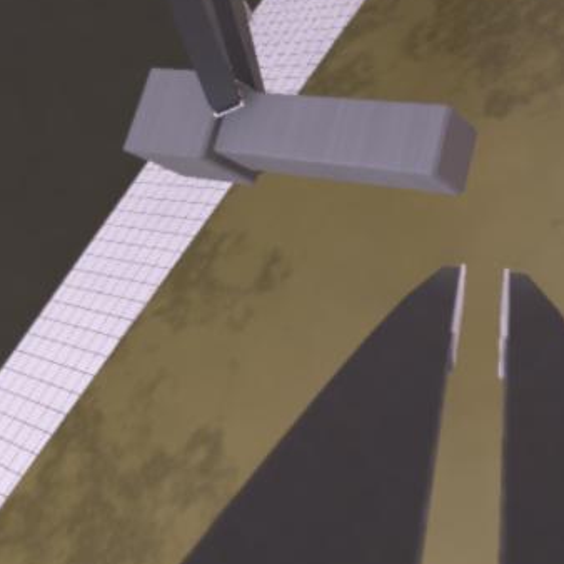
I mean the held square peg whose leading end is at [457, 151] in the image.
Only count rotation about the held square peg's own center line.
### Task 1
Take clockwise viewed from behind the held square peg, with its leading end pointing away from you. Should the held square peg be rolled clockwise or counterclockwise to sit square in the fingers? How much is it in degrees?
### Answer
counterclockwise, 15 degrees
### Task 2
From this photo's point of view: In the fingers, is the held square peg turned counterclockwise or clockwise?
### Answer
counterclockwise
